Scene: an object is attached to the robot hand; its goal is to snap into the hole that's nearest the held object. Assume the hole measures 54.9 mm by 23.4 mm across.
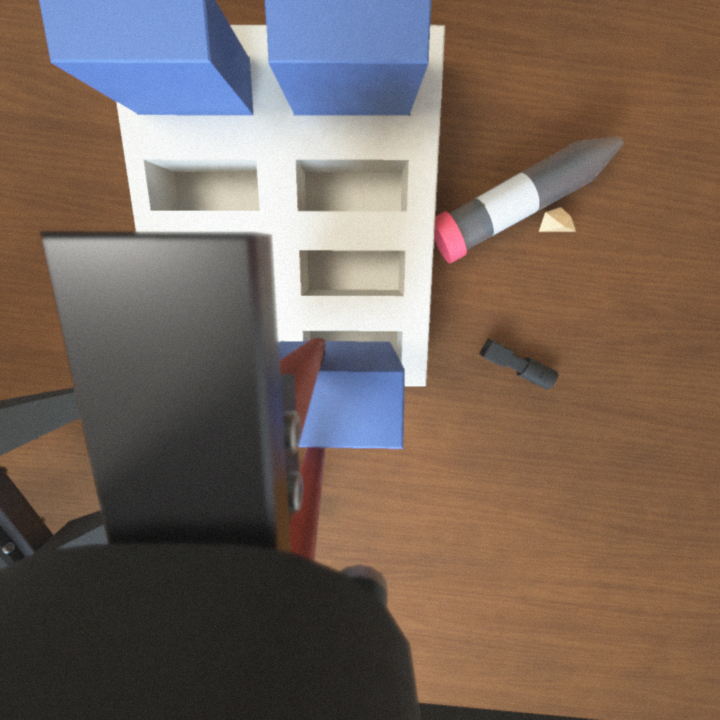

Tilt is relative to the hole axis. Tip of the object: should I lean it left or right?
Left.

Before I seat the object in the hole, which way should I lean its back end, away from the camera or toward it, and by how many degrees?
Away from the camera, by 8 degrees.

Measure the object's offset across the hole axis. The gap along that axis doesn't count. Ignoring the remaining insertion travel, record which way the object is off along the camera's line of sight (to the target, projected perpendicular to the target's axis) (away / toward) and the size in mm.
Away, 2 mm

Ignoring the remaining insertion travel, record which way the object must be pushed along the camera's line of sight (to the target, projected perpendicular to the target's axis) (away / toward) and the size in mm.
Toward, 2 mm

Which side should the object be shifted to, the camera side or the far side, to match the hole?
The camera side, 2 mm.

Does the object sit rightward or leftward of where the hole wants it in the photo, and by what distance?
Leftward, 8 mm

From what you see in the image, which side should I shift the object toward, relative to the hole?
The right

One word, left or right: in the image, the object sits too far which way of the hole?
left
